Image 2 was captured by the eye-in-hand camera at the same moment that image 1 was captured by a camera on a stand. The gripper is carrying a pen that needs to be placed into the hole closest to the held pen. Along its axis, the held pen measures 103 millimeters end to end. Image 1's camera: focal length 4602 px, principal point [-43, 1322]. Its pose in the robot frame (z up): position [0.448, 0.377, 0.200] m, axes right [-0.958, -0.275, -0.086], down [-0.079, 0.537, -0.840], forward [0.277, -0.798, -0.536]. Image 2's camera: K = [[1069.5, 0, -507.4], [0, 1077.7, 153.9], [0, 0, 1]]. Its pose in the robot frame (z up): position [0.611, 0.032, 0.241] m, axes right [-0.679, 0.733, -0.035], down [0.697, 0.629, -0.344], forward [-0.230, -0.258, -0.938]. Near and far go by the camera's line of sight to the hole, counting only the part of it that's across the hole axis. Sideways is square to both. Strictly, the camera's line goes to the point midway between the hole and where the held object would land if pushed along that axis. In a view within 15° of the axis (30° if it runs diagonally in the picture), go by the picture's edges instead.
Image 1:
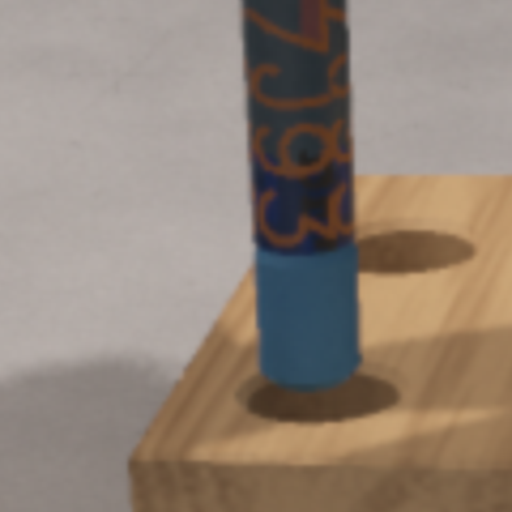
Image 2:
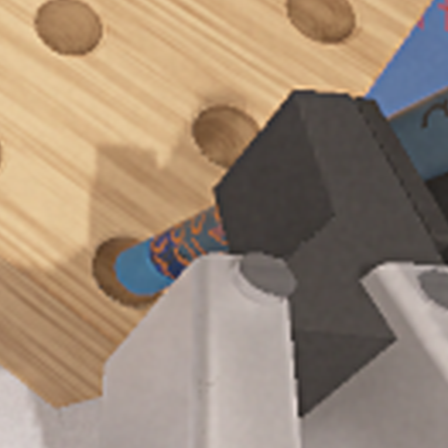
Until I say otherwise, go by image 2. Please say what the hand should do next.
It's lined up and straight, so slide it straight in.
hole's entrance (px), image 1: [322, 390]
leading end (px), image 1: [311, 378]
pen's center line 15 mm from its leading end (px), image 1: [301, 172]
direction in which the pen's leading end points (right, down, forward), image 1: [0.08, 0.84, 0.54]
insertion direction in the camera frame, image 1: [0.09, 0.84, 0.54]
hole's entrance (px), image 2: [132, 269]
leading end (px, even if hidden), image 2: [136, 273]
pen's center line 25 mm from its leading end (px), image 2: [238, 226]
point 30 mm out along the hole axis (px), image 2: [256, 211]
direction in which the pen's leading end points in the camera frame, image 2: [0.03, 0.35, 0.94]
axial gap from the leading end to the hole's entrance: 1.1 mm
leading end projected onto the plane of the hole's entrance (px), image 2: [132, 274]
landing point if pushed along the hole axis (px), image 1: [311, 393]
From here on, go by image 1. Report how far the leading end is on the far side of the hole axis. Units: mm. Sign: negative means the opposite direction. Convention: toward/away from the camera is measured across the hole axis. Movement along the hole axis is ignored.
-0.4
